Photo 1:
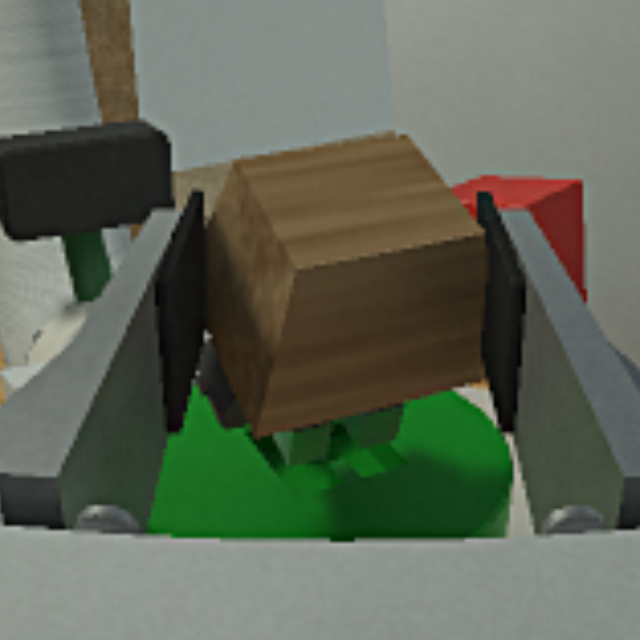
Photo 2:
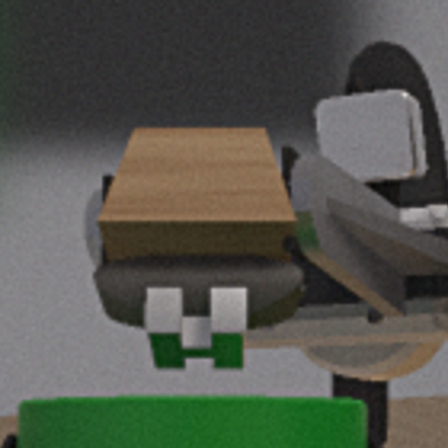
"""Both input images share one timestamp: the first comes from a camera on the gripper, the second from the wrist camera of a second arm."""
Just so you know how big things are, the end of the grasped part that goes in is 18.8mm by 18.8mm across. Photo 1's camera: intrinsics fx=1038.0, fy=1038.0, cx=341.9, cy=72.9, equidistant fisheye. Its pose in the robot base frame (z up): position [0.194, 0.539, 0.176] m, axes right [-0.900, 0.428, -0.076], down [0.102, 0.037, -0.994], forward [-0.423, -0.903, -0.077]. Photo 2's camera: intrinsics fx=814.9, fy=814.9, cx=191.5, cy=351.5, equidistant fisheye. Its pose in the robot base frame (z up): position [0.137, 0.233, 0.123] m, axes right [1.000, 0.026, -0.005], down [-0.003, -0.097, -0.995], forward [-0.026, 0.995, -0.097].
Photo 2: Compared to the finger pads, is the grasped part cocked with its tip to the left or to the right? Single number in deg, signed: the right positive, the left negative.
7
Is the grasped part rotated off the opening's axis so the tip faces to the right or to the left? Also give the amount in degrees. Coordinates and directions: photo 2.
Left, 1°
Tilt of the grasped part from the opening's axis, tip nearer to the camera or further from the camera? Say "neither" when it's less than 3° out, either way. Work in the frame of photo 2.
Nearer
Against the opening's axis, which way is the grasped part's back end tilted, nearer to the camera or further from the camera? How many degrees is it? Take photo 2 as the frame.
Further, 17°
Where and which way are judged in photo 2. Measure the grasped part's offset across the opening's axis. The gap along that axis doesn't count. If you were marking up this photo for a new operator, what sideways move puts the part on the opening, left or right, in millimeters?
Left, 3 mm
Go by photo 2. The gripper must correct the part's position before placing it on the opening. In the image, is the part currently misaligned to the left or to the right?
To the right
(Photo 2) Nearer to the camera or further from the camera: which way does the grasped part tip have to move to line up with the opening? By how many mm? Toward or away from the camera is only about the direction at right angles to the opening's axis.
Nearer, 4 mm
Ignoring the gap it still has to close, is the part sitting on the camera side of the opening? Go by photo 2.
No
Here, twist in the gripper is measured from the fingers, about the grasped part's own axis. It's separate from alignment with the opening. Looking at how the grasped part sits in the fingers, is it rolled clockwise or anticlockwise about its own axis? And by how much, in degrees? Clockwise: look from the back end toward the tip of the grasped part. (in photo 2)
Anticlockwise, 23°
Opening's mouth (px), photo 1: [324, 447]
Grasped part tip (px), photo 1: [320, 414]
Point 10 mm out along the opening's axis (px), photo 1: [324, 399]
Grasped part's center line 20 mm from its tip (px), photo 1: [334, 329]
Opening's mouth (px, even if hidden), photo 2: [183, 403]
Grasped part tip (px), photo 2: [197, 352]
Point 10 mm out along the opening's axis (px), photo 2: [183, 350]
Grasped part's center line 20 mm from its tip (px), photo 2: [199, 262]
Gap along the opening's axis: 10 mm
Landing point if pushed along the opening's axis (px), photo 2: [197, 403]
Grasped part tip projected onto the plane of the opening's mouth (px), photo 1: [320, 462]
